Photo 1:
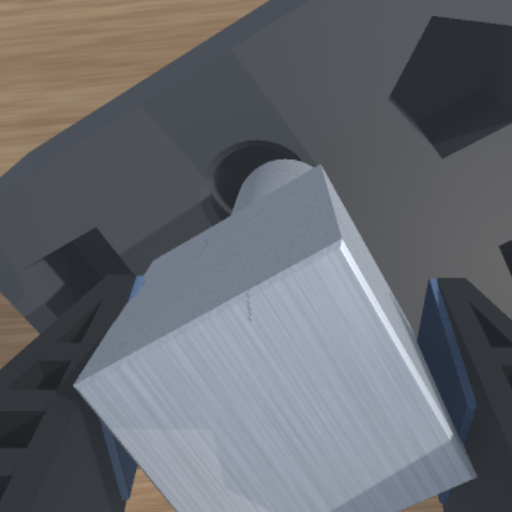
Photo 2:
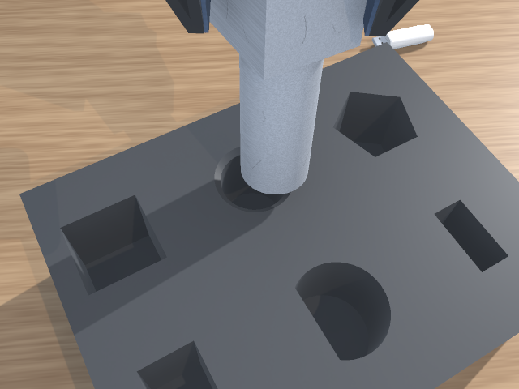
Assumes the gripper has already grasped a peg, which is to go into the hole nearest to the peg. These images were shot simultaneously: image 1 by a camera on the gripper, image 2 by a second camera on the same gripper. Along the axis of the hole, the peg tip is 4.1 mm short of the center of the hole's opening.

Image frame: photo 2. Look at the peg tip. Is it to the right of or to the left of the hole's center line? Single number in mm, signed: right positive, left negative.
6

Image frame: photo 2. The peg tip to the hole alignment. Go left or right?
Left

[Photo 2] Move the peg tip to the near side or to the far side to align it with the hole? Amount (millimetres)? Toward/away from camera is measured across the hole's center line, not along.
0 mm

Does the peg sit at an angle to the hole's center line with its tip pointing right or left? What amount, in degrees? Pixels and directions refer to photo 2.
Right, 1°

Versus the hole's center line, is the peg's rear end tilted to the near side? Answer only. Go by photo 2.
No

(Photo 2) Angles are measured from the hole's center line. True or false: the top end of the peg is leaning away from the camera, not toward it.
True
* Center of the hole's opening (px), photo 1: (257, 196)
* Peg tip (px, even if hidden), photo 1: (285, 206)
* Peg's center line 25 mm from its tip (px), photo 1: (284, 237)
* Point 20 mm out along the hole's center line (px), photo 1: (254, 233)
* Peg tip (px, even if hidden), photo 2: (274, 172)
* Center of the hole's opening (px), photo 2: (254, 177)
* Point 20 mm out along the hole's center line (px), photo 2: (255, 142)
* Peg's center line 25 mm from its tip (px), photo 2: (277, 116)
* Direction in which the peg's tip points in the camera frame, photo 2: [-0.02, 0.64, 0.77]
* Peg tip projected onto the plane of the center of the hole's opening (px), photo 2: (273, 179)
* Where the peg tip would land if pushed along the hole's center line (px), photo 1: (285, 199)

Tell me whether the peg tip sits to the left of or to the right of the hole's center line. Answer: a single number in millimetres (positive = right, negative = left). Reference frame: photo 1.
6

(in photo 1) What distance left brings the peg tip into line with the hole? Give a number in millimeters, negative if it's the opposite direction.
6
